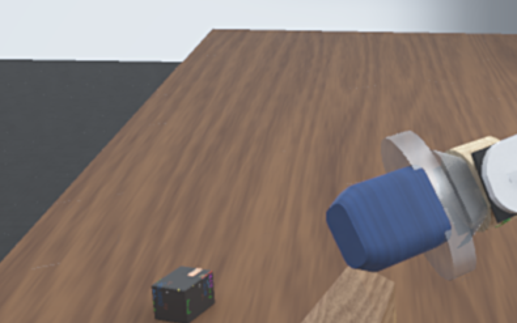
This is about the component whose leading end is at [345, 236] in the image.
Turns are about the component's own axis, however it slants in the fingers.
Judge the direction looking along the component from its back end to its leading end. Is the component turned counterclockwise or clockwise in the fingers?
Clockwise
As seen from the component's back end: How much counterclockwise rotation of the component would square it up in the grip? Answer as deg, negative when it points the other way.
8
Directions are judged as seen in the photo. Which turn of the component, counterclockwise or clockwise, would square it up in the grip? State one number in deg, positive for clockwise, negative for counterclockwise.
8
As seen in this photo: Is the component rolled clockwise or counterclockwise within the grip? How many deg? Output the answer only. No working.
Counterclockwise, 8 degrees
